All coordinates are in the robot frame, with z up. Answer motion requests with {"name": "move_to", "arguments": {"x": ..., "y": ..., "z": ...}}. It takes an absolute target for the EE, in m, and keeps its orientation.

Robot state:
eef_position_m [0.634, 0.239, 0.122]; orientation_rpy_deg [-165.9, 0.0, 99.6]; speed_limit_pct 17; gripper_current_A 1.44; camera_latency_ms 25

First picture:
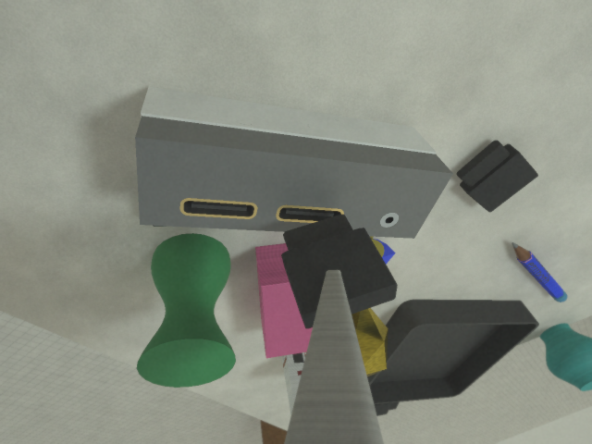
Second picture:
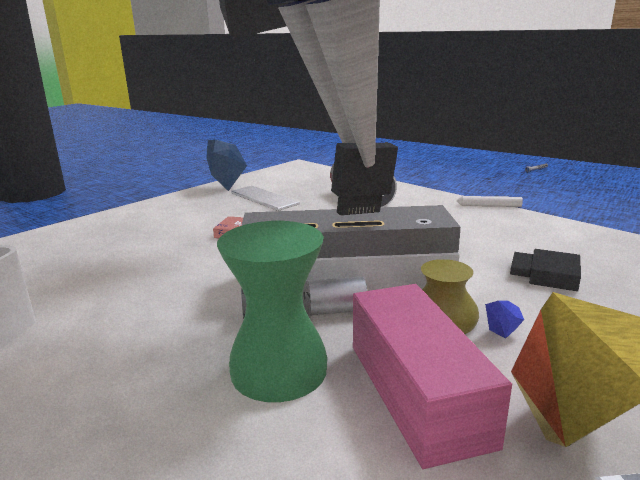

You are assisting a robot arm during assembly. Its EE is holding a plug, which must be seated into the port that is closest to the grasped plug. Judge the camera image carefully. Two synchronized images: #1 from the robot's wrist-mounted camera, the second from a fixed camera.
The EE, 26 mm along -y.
{"name": "move_to", "arguments": {"x": 0.634, "y": 0.213, "z": 0.122}}
